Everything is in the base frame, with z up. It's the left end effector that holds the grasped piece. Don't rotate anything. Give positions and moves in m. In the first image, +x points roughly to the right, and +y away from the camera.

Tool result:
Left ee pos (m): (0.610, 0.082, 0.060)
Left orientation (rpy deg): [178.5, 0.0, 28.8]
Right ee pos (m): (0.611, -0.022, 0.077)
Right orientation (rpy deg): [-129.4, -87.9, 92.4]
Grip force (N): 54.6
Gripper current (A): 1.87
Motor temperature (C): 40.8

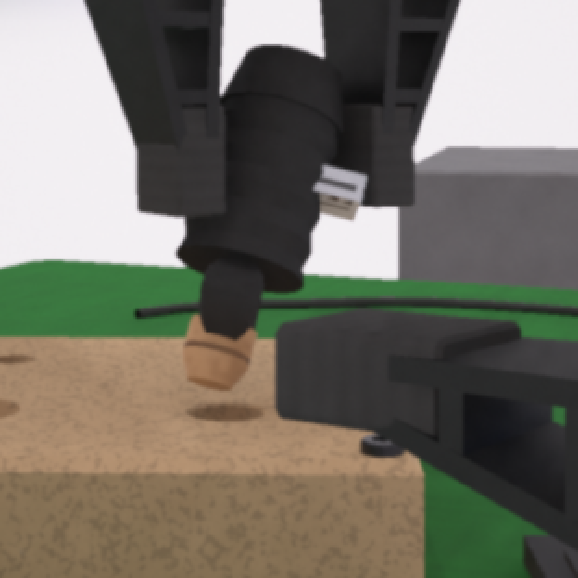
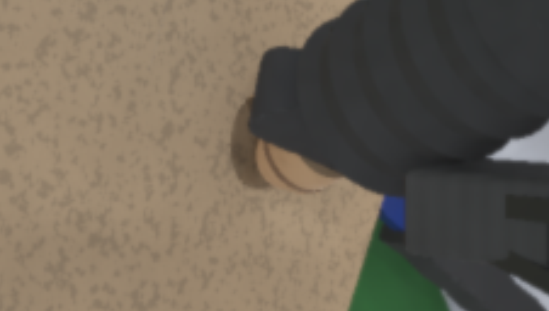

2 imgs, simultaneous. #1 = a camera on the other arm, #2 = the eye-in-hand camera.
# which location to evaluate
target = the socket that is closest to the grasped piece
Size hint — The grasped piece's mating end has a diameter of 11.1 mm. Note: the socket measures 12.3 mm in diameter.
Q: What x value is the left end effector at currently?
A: 0.610 m
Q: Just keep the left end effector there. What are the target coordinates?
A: (0.610, 0.082, 0.060)
